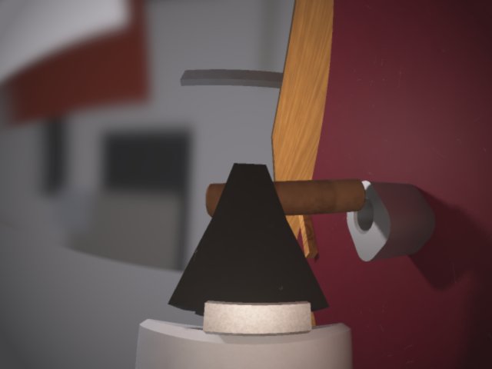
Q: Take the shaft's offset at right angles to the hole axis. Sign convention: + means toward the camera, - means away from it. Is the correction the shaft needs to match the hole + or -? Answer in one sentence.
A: The correction is -.
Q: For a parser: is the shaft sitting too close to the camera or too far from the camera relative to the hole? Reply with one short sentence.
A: It is too close to the camera.
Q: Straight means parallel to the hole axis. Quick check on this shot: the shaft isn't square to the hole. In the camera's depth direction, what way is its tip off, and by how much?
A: Toward the camera, 7°
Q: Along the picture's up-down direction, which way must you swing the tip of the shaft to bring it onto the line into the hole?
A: Downward
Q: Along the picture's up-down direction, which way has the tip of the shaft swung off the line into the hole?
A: Upward
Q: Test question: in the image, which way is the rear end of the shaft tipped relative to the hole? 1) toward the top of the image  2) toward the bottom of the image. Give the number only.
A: 2
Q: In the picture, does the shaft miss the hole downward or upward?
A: It misses upward in the picture.
